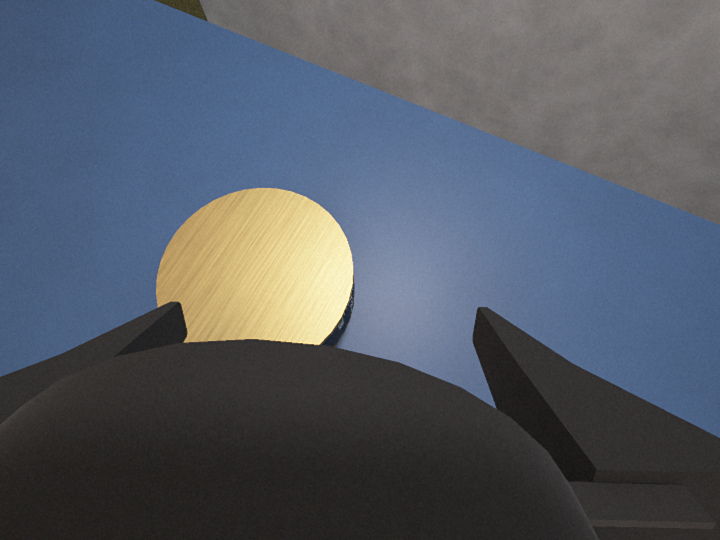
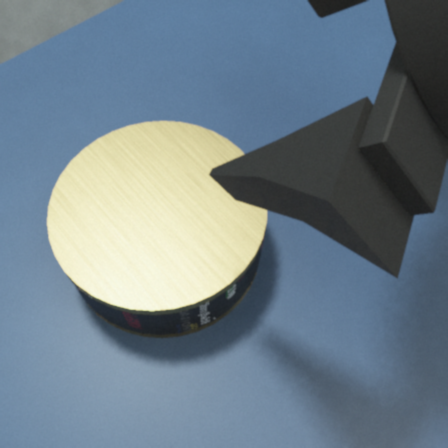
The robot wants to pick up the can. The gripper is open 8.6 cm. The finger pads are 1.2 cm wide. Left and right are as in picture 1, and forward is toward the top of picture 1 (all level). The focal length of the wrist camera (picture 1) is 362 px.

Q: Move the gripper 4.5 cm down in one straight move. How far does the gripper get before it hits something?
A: About 3.9 cm
